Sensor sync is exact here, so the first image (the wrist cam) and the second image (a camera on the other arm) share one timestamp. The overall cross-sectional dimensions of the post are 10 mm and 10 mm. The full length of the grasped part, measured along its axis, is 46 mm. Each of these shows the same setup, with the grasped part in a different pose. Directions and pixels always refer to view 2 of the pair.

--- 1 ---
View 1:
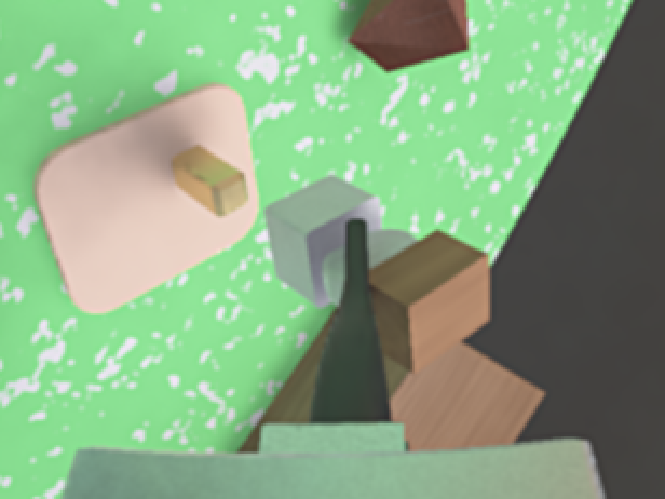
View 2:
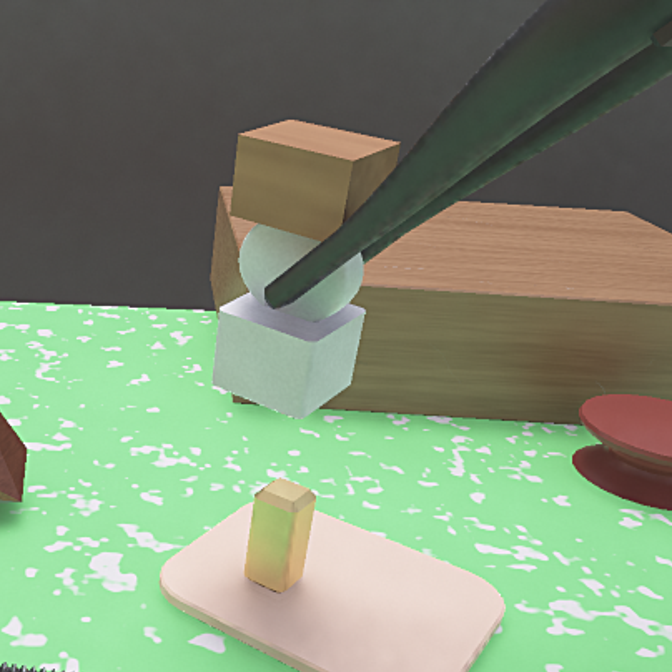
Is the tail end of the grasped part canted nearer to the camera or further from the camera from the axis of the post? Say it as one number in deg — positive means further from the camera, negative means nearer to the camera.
-5
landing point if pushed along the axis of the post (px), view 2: (267, 480)
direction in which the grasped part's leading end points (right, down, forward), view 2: [-0.05, 0.84, 0.54]

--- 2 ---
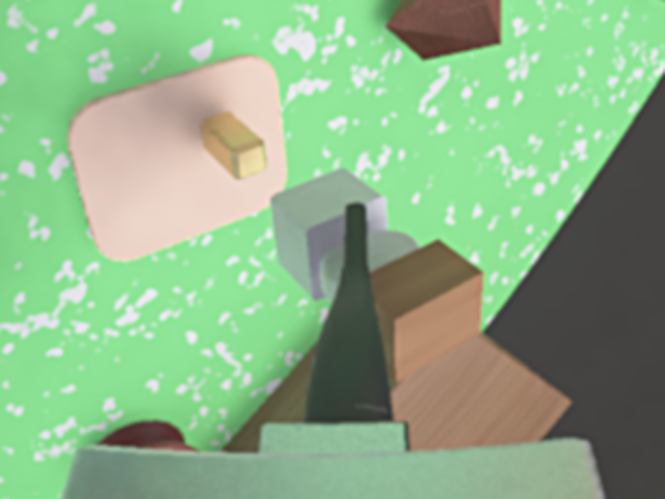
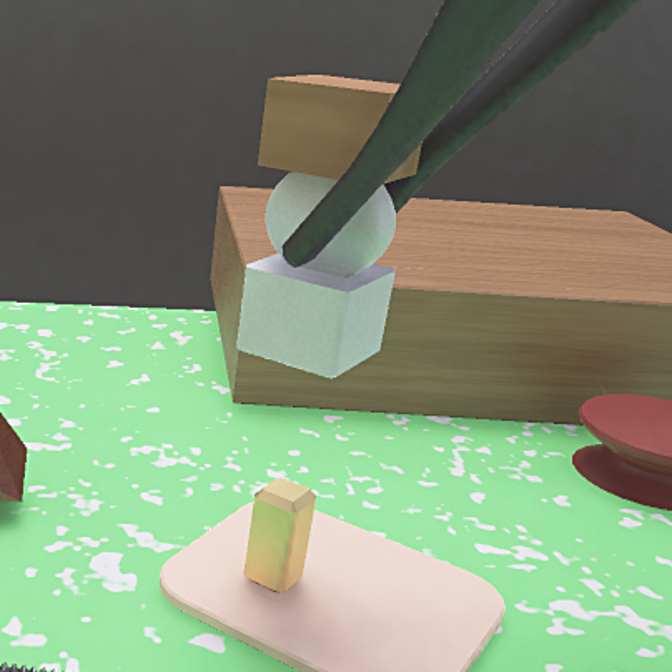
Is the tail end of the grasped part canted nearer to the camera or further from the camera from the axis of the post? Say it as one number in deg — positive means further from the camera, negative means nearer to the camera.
0
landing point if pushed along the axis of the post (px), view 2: (286, 489)
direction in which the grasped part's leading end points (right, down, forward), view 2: [-0.06, 0.89, 0.46]

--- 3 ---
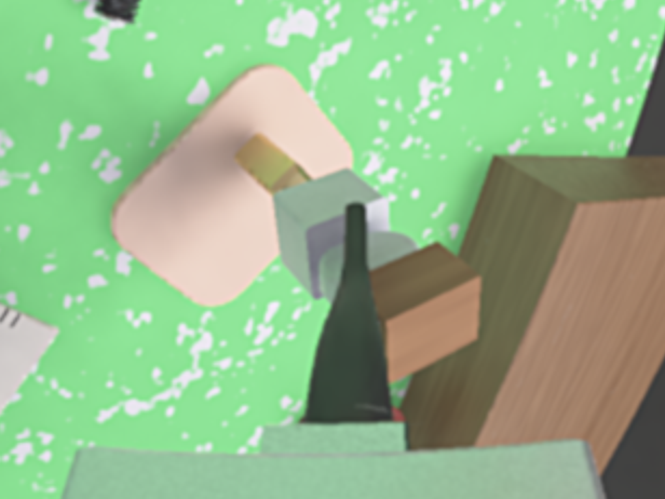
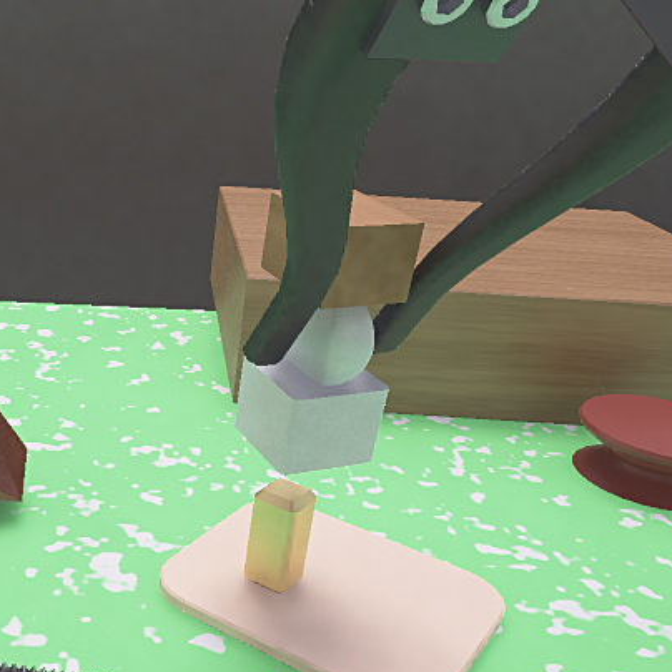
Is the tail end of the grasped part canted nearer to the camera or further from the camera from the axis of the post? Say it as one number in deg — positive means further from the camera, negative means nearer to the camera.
-2
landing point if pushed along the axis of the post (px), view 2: (293, 491)
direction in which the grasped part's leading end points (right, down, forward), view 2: [-0.07, 0.86, 0.50]
